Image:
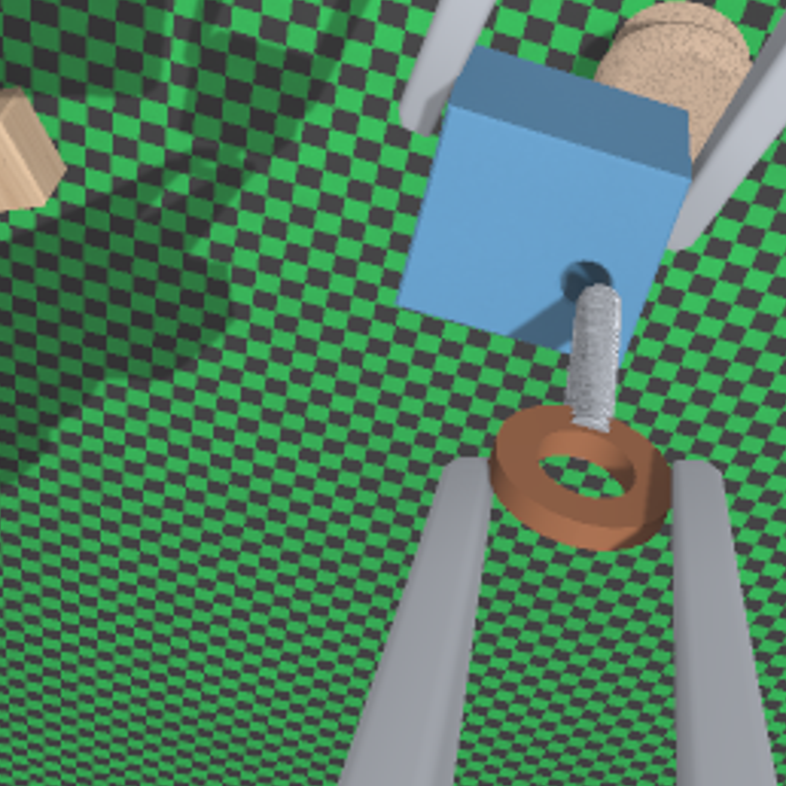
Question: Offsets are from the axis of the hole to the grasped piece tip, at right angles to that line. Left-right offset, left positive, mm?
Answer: -1.7 mm
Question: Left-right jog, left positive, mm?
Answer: 1.7 mm
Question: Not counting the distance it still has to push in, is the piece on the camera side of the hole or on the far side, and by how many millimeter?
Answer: On the far side, 1.0 mm.
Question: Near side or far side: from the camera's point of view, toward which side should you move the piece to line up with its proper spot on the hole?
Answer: Near side
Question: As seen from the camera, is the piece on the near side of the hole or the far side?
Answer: far
